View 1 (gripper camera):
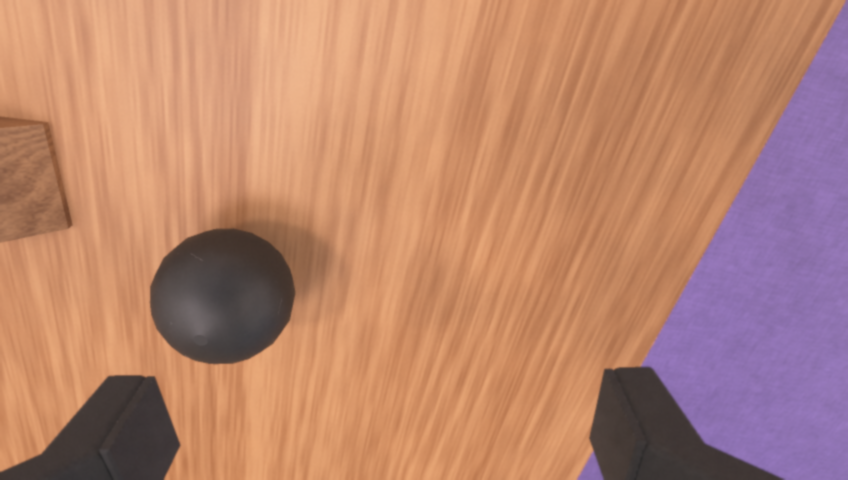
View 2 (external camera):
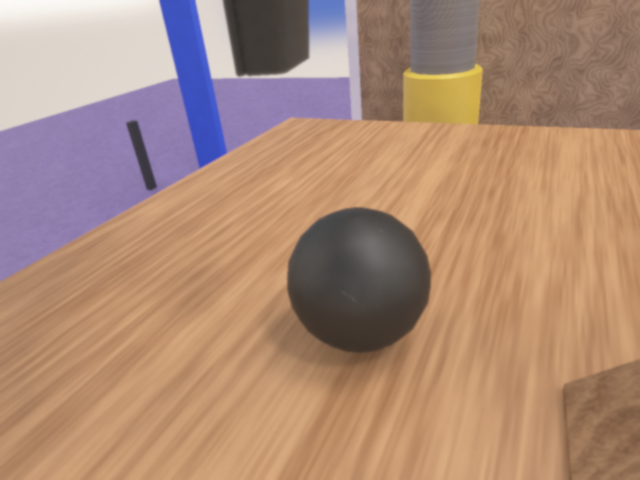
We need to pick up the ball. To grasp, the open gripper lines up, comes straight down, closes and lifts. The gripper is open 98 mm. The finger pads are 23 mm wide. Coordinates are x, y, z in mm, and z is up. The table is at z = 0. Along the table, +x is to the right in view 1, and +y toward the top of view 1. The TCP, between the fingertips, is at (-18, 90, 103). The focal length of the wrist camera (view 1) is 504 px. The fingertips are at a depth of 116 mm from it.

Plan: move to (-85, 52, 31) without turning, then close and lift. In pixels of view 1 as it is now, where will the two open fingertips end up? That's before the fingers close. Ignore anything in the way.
(103, 335) and (353, 331)

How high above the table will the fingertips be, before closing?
31 mm

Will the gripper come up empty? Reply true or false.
false

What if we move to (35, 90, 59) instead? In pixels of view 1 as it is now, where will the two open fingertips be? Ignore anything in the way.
(405, 296) and (724, 291)

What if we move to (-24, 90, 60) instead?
(211, 299) and (533, 294)

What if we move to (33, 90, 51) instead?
(399, 280) and (703, 275)

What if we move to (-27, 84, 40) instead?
(229, 279) and (512, 274)

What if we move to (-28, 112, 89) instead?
(129, 297) and (550, 290)

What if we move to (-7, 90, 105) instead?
(215, 417) and (647, 410)
